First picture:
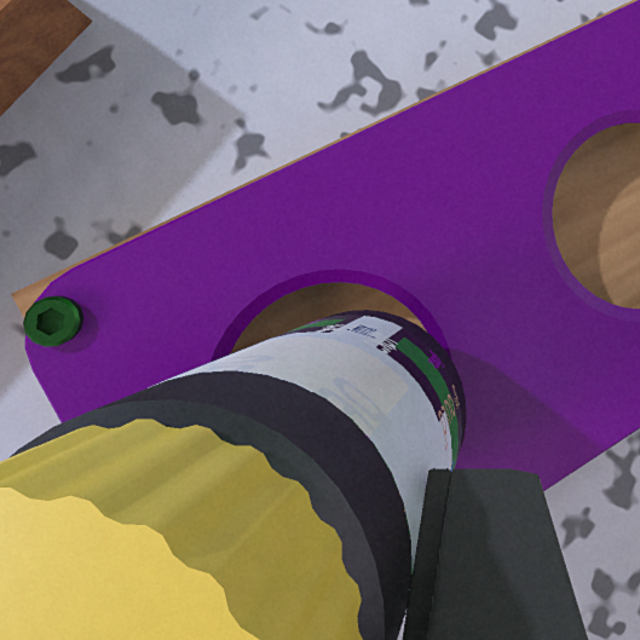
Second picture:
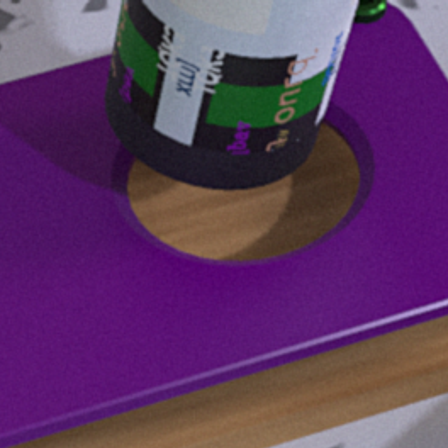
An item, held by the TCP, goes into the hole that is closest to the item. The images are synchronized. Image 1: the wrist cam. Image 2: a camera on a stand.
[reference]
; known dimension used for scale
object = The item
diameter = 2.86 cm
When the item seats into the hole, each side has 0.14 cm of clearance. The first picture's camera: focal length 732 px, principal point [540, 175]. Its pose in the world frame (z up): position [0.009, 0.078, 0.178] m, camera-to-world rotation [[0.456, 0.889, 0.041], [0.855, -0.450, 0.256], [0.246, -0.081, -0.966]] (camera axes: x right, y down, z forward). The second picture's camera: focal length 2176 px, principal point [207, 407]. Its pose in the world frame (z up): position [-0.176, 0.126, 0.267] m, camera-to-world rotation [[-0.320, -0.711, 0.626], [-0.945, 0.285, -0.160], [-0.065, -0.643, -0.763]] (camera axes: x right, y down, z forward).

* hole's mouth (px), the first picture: [334, 390]
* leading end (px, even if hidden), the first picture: [365, 412]
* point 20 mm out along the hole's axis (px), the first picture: [329, 424]
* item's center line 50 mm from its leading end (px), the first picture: [204, 581]
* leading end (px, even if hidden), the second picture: [209, 121]
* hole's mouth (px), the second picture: [242, 169]
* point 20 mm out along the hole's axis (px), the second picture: [234, 55]
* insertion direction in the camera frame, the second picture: [0.07, 0.64, 0.76]
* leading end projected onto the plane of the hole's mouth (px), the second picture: [212, 158]
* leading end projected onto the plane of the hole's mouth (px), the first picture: [364, 401]
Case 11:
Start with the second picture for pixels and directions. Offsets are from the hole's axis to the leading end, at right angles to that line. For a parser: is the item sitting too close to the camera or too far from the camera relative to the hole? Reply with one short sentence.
It is too far from the camera.
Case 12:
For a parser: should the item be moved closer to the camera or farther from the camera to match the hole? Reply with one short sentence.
It should be moved closer to the camera.
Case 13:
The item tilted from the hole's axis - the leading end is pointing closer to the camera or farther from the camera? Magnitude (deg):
farther, 2.7°
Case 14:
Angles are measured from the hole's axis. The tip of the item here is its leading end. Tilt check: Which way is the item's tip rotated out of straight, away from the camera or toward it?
The tip is rotated 2.7° away from the camera.
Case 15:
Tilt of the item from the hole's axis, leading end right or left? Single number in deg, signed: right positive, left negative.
-13.4
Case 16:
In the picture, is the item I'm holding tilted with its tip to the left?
Yes
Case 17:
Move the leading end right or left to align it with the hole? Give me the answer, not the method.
right
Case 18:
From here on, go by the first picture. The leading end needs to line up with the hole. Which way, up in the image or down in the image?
up
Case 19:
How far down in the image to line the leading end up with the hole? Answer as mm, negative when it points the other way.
-2
